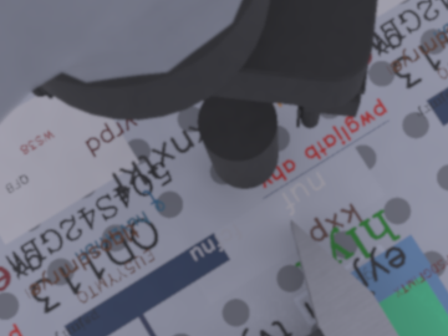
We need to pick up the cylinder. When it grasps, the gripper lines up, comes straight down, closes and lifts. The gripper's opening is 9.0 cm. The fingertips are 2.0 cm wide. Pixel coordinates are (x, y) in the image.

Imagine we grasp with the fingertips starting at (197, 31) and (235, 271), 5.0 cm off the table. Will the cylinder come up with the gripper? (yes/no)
yes
